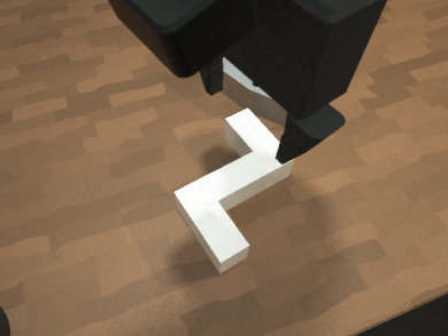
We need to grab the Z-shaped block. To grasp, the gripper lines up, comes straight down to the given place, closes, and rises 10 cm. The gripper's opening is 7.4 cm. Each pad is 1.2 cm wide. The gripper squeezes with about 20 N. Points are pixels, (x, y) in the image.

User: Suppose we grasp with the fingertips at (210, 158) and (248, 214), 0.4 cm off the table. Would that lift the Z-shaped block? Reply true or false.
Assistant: true
